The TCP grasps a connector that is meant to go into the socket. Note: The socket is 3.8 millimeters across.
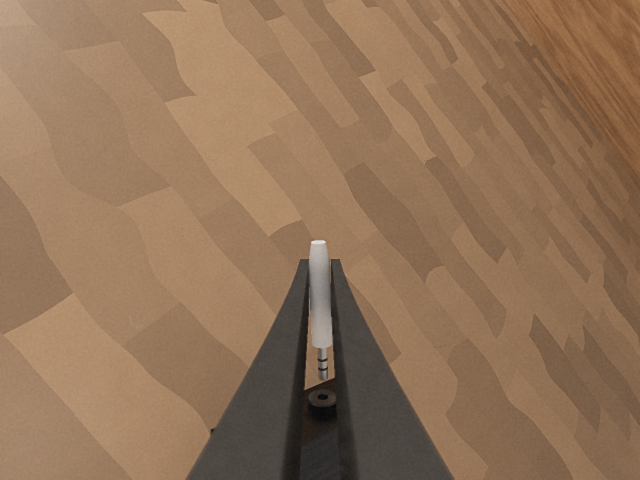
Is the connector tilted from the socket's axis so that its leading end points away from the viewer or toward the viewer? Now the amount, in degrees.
away, 5 deg
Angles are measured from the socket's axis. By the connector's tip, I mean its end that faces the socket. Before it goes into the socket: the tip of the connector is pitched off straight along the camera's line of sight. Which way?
Away from the lens
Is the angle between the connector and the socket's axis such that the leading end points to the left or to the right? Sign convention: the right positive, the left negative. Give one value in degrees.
2
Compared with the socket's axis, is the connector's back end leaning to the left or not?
yes
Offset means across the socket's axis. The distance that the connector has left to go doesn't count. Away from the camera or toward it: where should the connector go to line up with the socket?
Toward it
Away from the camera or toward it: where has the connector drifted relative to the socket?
Away from it
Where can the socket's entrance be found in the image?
(322, 397)
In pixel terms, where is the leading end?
(323, 378)
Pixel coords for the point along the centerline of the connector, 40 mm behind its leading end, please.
(319, 271)
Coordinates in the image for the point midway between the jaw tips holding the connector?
(319, 283)
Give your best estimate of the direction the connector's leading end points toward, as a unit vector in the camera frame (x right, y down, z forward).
[0.03, 0.97, 0.26]
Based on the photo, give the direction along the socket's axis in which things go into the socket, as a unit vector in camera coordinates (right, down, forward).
[0.00, 0.99, 0.17]
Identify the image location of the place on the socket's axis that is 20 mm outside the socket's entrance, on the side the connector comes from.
(322, 342)
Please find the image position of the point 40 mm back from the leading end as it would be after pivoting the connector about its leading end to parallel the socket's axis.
(323, 268)
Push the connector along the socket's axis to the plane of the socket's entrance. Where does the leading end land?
(323, 390)
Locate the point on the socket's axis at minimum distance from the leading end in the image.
(322, 384)
